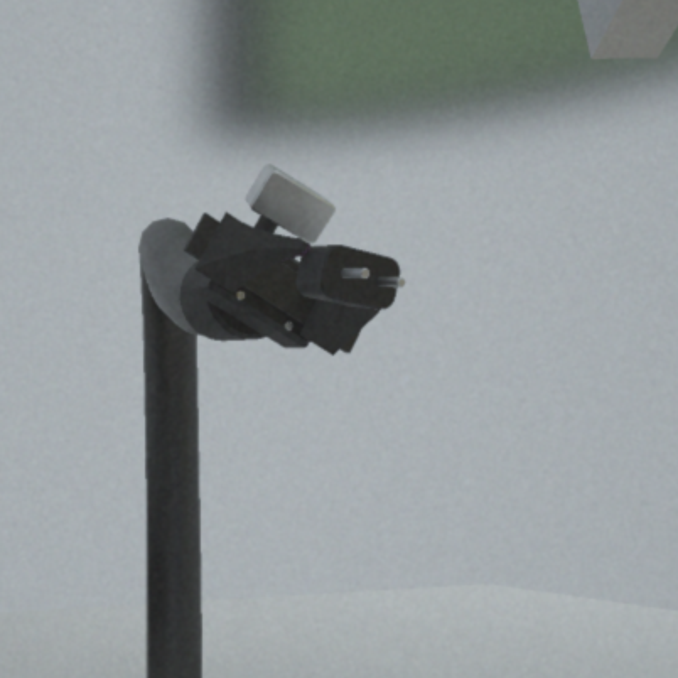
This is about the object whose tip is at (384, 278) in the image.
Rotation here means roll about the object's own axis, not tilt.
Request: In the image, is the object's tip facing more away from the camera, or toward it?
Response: toward
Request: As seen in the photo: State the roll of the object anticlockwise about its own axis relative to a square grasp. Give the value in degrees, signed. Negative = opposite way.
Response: 19
